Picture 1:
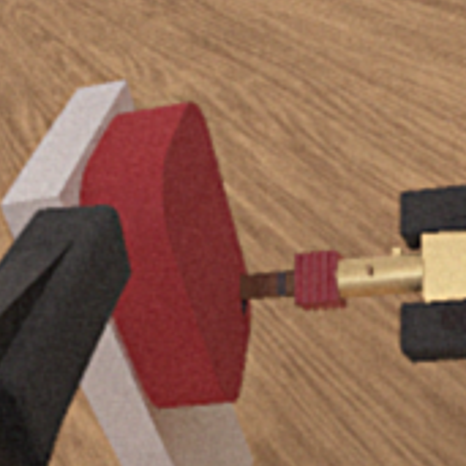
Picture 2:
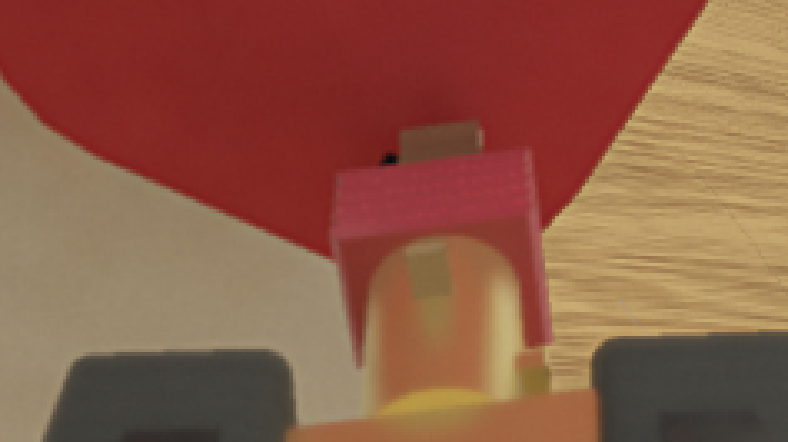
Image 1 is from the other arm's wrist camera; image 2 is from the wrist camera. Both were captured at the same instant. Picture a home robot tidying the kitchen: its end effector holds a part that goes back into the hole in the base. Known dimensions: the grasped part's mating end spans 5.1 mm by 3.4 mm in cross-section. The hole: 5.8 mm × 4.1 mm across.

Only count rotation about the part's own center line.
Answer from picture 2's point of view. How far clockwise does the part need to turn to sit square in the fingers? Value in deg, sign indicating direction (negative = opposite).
+6

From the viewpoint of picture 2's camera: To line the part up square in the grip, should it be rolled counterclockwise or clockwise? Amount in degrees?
6° clockwise

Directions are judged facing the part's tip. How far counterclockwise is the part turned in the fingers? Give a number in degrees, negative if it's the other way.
-6
